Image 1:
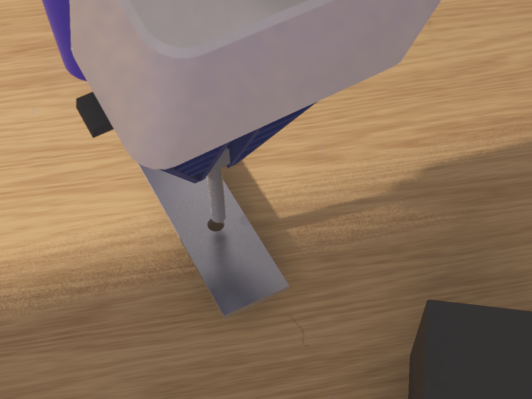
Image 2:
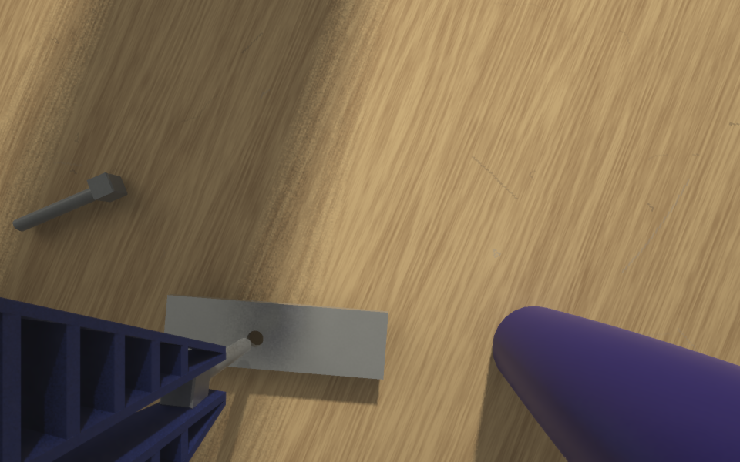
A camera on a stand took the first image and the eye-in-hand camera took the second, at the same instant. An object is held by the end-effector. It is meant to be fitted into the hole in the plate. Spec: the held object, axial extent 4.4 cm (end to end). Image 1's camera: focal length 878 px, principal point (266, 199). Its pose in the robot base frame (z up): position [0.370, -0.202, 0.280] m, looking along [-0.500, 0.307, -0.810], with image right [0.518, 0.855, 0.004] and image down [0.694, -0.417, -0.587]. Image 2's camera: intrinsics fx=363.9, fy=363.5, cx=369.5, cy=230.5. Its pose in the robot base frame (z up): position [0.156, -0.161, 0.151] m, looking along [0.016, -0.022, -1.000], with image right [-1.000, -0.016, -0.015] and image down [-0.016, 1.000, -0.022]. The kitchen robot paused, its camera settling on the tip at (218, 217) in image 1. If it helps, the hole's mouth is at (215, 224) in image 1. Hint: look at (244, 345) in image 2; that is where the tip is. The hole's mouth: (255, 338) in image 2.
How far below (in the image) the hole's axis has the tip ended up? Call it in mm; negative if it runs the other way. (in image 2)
0.5
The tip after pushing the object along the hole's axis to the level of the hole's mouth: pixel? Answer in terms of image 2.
(250, 340)
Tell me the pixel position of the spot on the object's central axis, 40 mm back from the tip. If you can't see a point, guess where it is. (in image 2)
(185, 384)
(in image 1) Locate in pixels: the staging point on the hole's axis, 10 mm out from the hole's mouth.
(214, 208)
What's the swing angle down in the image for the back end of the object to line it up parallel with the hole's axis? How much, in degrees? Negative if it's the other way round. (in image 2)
2
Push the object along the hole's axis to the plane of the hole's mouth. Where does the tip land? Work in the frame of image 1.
(219, 227)
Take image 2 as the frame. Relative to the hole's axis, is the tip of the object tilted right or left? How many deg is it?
right, 2°
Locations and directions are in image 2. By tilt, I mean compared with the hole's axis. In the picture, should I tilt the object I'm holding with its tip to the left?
Yes
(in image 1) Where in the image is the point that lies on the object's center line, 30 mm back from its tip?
(213, 169)
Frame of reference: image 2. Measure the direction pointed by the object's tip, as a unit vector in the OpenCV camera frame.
[0.04, 0.06, 1.00]
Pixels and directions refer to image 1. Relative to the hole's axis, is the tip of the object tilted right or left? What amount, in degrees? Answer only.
right, 1°
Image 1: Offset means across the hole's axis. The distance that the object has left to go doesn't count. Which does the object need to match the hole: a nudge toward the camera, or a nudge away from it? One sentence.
It needs a nudge away from the camera.
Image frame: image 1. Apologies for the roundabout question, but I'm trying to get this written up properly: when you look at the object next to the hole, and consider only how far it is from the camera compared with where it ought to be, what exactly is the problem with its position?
It's too close to the camera
